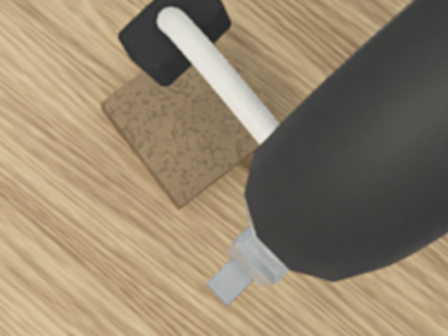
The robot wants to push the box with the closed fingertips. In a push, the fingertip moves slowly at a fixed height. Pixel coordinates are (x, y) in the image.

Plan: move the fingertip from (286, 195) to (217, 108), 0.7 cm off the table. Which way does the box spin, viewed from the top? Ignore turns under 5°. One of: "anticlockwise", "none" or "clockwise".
anticlockwise
